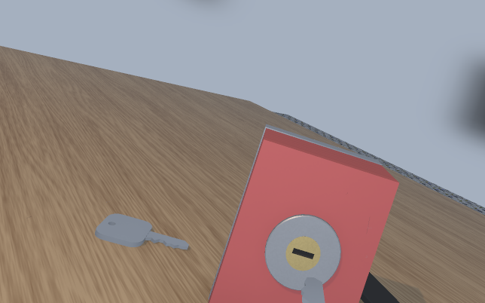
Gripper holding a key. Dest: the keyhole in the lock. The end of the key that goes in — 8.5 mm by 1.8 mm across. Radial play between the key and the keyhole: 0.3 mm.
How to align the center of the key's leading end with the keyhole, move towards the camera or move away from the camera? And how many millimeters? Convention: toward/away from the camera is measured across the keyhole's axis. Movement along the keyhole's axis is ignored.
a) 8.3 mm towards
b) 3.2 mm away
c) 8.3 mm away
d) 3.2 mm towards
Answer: d

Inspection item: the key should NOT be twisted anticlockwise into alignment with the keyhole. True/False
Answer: True
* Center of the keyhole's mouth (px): [303, 253]
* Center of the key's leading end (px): [310, 279]
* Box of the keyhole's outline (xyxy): [291, 247, 314, 259]
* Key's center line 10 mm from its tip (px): [311, 295]
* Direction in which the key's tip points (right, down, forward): [-0.01, -0.02, 1.00]
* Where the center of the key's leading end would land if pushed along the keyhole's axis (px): [307, 260]
